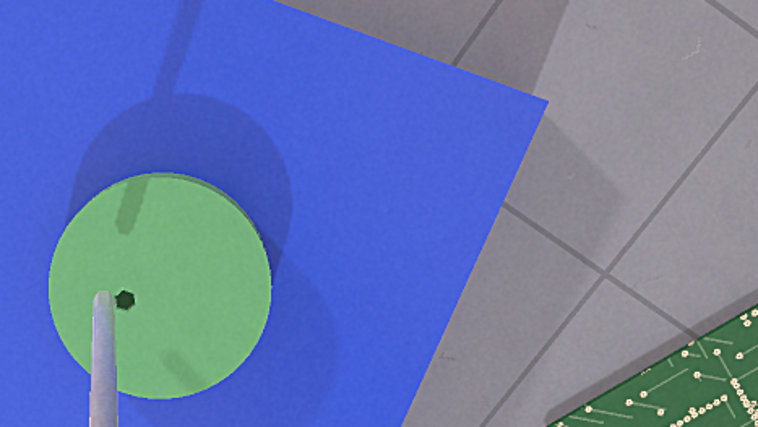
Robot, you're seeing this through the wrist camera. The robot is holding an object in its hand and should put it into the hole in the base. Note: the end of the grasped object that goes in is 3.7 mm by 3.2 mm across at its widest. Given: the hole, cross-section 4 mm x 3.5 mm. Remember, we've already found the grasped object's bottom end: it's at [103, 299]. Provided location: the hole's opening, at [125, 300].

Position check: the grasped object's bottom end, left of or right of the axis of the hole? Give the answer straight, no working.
left

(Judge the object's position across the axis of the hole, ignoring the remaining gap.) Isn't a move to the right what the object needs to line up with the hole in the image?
Yes

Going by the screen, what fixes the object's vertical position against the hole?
Bring it lower

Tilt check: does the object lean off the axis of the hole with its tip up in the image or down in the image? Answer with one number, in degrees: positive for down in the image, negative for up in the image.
-3.9

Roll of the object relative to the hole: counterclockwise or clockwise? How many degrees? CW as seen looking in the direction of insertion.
counterclockwise, 18.7°

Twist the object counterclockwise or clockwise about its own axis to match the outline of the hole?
clockwise

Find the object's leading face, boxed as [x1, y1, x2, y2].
[94, 290, 113, 308]

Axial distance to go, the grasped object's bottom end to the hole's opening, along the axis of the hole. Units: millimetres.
Hard to tell when looking along the axis: probably 0 to 22 mm. A look from the side would settle it.

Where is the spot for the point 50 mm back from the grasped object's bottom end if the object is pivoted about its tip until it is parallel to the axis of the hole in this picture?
[69, 368]

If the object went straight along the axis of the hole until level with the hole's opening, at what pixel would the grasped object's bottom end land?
[108, 290]
